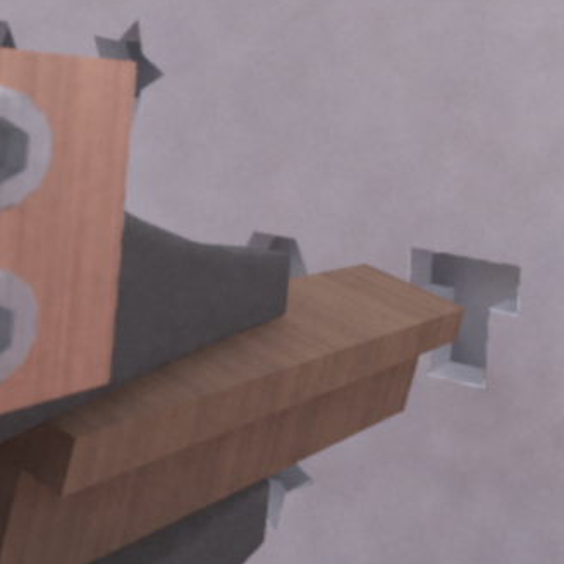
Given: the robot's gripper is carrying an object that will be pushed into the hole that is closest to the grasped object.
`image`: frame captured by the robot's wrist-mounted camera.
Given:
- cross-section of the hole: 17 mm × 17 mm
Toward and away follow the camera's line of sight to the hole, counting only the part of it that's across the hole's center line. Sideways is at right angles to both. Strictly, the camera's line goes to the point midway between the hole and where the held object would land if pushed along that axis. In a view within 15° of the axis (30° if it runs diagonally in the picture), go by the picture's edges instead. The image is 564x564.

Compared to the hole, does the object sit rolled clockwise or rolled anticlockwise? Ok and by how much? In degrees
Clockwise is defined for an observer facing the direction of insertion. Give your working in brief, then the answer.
Across its tip, its midline runs from [382, 399] to [414, 285]
Matched to the hole, that would run from [392, 403] to [404, 281]
So it's rolled about 11° clockwise
=> 11° clockwise
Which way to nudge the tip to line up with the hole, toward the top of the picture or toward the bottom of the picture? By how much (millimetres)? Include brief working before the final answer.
Tip at [398, 342], hole at [459, 319]
Gap along the axis ≈ 14.0 mm
Pushed straight in, it lands at [457, 315]
Its miss has a component of 4.1 px toward the top of the picture
Scale that way ≈ 7.42 px/mm
Offset = 4.1 / 7.42 = 0.6 mm
=> 0.6 mm down
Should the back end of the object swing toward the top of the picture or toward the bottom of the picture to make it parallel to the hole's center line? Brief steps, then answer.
Tip at [398, 342]
30 mm back along its center line: [206, 411]
If it were straight, that would be at [205, 430]
The difference has a component of 17.3 px toward the top of the picture
At about 11.21 px/mm, that's 17.3 / 11.21 = 1.5 mm
Its back end leans asin(1.5 / 30) = 3° that way, so its tip points toward the bottom of the picture
=> Down
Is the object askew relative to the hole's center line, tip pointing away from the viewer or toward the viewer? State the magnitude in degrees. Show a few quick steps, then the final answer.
If it were straight, the object would be seen about 38° from end-on
It's seen about 36° from end-on
Its back end leans 38 - 36 = 2° toward the viewer, so its tip points away from the viewer
=> 2° away
